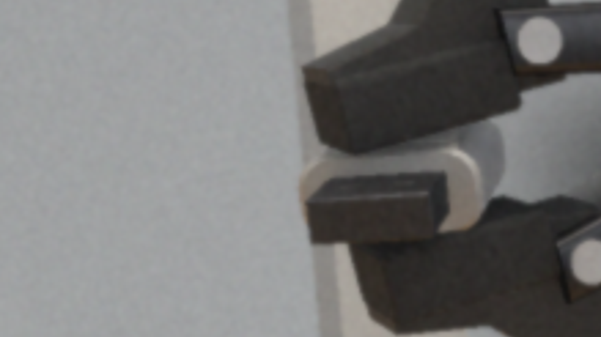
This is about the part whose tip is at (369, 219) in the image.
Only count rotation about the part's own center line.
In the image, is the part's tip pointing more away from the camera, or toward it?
toward

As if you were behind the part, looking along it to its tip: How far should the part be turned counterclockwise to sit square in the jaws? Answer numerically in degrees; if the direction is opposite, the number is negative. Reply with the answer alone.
-9

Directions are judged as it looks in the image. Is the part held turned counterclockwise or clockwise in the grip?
clockwise

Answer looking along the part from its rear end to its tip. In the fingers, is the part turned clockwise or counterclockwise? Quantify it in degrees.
9° counterclockwise

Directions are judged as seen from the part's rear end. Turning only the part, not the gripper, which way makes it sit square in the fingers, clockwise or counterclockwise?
clockwise
